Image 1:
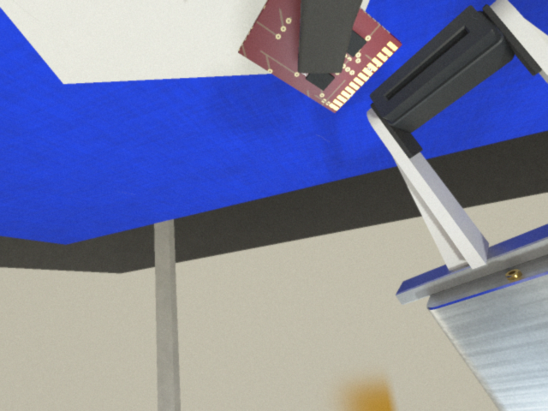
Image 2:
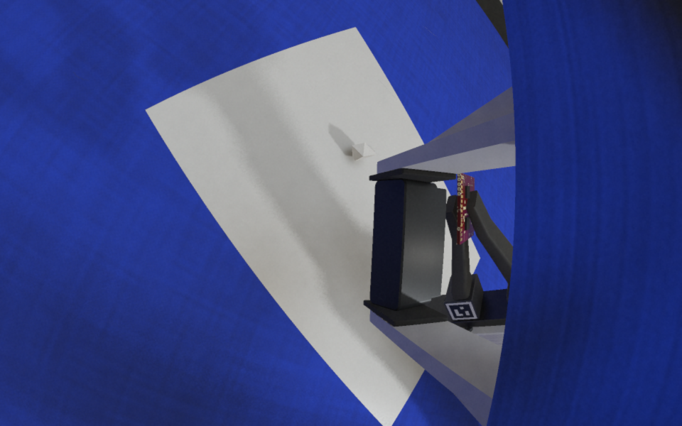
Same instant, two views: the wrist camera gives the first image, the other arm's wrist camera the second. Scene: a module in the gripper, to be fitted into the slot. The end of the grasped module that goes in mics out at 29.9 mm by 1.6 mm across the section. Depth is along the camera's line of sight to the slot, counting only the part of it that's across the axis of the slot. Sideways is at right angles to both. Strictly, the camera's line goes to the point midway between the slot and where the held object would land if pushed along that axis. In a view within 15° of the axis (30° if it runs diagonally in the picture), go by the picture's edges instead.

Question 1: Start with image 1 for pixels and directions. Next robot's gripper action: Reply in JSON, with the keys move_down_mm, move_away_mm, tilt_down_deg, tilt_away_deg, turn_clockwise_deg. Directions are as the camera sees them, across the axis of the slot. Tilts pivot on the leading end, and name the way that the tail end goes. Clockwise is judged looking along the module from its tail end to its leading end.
{"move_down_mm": -12.9, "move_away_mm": -4.0, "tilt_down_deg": 4, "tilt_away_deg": -24, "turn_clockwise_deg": 0}

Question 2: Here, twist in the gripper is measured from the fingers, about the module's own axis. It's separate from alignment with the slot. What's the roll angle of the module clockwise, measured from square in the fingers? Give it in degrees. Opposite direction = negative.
-11
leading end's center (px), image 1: [365, 81]
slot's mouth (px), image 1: [422, 66]
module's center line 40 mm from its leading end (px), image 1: [264, 7]
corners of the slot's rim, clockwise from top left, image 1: [384, 95], [463, 27], [467, 32], [387, 100]
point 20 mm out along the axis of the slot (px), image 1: [395, 45]
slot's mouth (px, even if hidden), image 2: [431, 242]
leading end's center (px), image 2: [459, 208]
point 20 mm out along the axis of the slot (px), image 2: [460, 241]
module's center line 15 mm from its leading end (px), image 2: [465, 207]
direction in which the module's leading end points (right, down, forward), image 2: [-0.50, 0.04, -0.87]
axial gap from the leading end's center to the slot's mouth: 17.2 mm
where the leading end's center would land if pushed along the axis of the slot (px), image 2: [433, 206]
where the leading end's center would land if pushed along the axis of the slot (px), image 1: [390, 94]

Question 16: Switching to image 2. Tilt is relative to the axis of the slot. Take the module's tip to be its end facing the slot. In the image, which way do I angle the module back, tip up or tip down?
Tip up
